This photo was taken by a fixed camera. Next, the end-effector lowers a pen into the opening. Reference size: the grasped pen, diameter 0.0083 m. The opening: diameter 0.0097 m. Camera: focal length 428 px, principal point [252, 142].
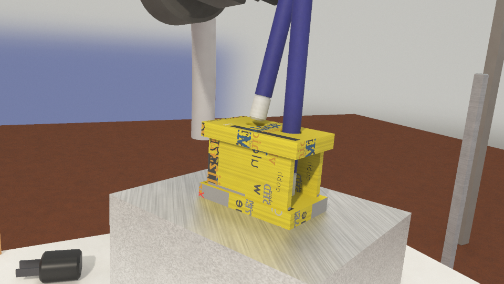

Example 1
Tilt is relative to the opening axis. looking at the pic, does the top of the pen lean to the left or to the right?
right
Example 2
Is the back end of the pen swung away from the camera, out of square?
Yes
